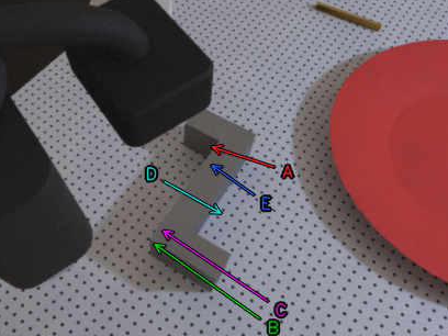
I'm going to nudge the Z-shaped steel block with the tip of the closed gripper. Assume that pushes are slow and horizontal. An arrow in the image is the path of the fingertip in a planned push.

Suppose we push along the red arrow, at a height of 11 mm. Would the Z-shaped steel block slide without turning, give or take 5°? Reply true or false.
false
